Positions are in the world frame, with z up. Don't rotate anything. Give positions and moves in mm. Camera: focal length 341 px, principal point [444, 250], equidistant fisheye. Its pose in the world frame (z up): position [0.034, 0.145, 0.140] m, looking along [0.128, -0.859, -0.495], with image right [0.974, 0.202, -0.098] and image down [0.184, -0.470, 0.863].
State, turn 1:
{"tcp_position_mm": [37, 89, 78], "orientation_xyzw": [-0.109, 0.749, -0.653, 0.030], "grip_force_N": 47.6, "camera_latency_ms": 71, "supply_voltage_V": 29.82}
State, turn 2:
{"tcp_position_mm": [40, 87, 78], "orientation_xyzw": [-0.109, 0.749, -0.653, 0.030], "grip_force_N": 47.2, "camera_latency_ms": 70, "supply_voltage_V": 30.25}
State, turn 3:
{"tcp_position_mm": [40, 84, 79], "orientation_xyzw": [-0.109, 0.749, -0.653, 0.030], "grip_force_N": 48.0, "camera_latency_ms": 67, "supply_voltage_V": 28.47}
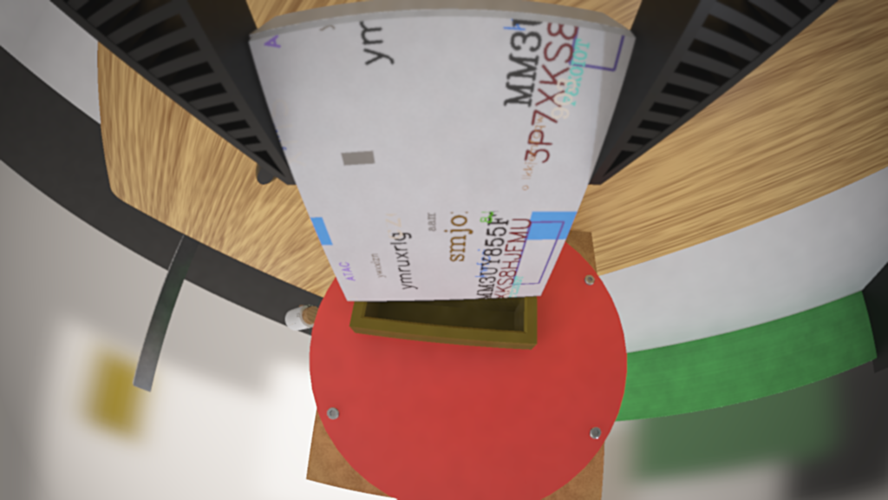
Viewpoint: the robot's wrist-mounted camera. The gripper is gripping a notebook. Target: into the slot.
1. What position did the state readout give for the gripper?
[40, 84, 79]
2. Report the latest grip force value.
48.0 N
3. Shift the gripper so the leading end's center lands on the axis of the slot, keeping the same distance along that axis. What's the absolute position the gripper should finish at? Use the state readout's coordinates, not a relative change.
[40, 84, 75]
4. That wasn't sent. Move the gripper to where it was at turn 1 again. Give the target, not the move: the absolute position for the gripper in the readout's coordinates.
[37, 89, 78]
